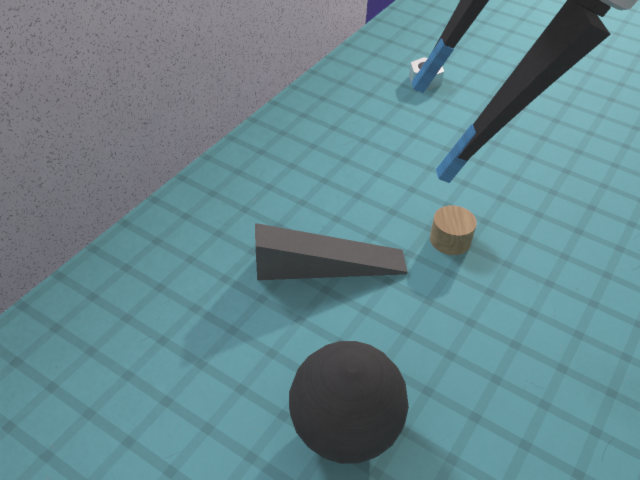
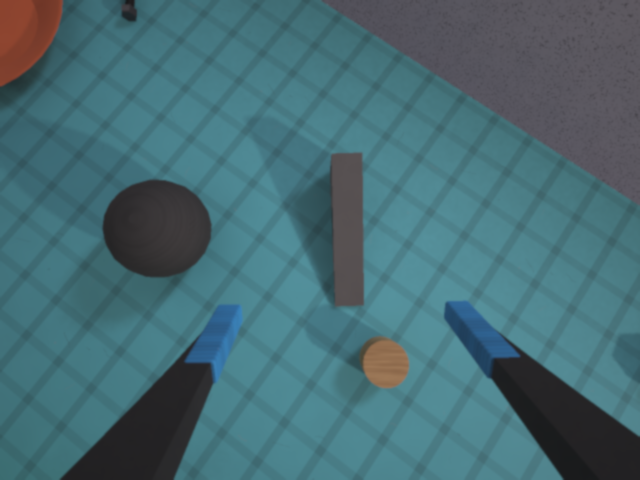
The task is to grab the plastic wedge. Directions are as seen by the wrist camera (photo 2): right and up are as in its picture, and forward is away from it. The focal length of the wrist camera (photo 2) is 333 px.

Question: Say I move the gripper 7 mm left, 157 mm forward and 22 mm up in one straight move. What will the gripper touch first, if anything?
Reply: The table

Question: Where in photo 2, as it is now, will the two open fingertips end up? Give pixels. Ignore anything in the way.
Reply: [276, 248] and [369, 247]

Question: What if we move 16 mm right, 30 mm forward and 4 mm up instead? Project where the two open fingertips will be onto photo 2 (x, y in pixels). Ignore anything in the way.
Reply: [288, 291] and [453, 288]
